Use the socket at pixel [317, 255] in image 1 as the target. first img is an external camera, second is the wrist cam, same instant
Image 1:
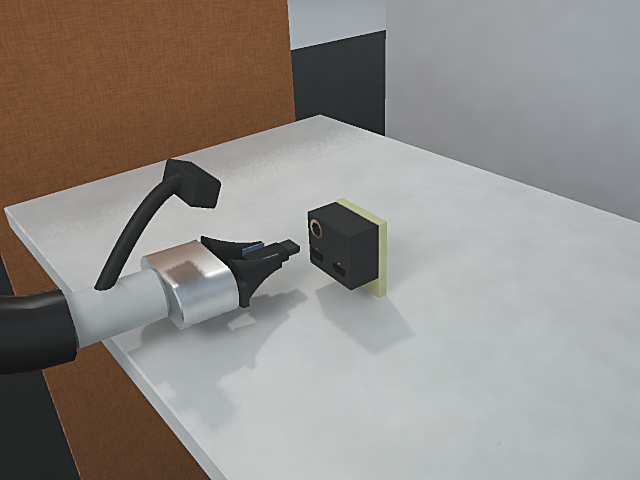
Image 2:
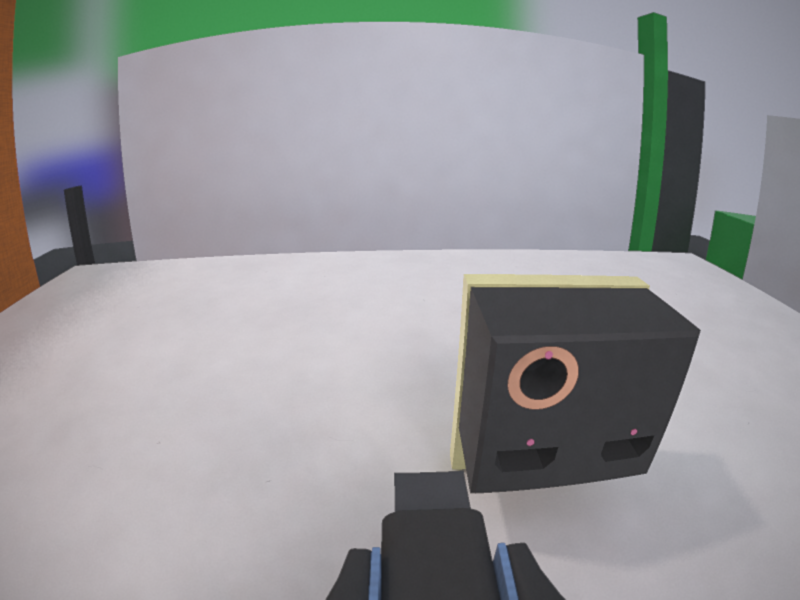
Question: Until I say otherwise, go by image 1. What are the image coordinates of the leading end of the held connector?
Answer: [294, 246]
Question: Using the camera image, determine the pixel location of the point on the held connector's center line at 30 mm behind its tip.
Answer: [268, 256]
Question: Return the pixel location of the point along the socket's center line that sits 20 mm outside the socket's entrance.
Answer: [299, 262]
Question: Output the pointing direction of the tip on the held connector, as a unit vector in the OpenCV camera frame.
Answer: [0.80, -0.31, 0.51]
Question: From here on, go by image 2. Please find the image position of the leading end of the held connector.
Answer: [428, 482]
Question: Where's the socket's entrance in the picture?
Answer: [525, 460]
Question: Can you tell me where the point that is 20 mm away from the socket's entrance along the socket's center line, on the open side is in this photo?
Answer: [543, 513]
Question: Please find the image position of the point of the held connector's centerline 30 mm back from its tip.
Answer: [437, 578]
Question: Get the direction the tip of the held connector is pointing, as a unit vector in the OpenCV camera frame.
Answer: [-0.02, -0.37, 0.93]
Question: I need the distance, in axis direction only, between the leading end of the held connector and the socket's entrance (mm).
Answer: 6.8 mm
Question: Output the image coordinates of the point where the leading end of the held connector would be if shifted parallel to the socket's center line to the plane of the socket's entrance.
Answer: [427, 464]
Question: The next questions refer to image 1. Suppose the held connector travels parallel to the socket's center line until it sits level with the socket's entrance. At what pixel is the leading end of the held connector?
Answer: [300, 243]
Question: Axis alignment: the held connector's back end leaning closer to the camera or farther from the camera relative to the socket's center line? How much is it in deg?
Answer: Closer, 1°
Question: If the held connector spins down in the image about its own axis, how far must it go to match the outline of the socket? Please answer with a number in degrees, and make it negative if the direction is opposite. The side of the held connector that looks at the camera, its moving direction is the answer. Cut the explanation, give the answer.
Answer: 0
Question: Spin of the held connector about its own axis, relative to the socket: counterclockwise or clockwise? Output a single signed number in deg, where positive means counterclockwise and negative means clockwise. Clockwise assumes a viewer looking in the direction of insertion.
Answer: 0
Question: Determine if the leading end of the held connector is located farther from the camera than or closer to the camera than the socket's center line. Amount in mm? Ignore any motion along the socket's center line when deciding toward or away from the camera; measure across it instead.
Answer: Farther, 23.2 mm
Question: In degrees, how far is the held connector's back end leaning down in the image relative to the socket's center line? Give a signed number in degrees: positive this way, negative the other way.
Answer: 0
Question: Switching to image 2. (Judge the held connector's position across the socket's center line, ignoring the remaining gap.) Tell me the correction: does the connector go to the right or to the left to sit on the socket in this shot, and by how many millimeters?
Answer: To the right, 27.4 millimeters
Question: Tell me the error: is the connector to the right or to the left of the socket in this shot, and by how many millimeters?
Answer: To the left, 27.4 millimeters
